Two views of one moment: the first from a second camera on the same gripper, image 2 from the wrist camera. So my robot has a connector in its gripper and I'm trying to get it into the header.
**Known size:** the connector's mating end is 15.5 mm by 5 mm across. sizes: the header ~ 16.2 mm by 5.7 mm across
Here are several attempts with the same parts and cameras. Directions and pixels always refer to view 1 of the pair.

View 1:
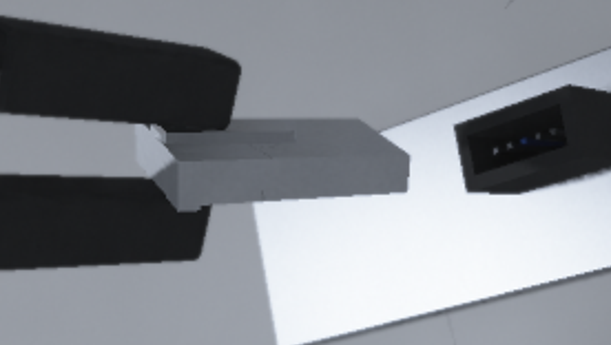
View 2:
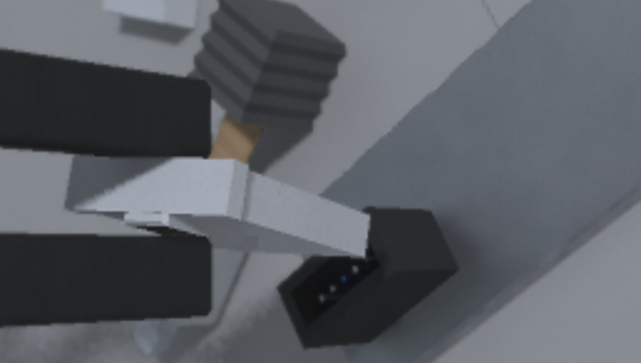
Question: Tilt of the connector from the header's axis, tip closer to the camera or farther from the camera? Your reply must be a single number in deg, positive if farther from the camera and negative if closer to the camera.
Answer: -19.4

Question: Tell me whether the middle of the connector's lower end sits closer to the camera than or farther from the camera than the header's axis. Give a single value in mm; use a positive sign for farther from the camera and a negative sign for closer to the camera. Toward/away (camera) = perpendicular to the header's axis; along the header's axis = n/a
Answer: 10.9

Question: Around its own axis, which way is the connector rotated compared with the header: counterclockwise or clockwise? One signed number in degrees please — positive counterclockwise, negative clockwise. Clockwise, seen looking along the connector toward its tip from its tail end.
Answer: -32.7

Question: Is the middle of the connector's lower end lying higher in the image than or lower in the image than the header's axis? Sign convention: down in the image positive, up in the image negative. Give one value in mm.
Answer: 3.1

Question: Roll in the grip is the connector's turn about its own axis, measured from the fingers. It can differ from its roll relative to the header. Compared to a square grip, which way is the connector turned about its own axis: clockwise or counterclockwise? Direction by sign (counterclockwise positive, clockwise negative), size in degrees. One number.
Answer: -1.6

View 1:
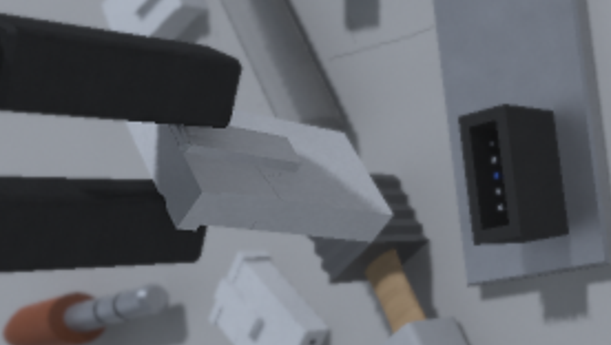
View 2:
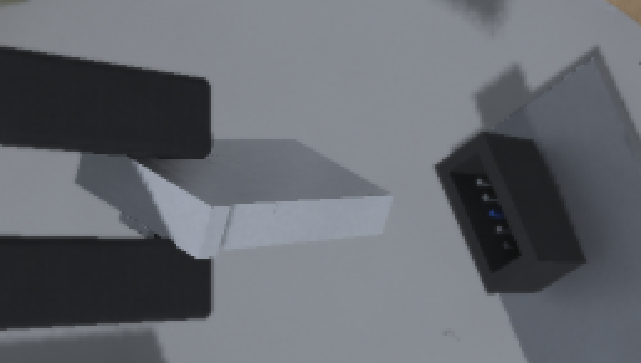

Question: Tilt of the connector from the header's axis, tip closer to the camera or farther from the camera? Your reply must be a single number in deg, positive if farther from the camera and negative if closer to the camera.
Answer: -0.8

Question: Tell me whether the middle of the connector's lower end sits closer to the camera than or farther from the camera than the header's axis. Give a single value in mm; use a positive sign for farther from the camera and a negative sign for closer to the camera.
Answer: -0.6

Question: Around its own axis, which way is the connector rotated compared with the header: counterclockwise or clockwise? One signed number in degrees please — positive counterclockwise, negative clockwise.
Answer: 35.9

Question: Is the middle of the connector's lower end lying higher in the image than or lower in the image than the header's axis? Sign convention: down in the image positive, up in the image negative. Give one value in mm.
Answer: 2.3

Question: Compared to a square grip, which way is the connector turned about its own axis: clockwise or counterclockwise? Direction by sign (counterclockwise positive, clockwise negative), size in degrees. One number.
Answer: -25.6
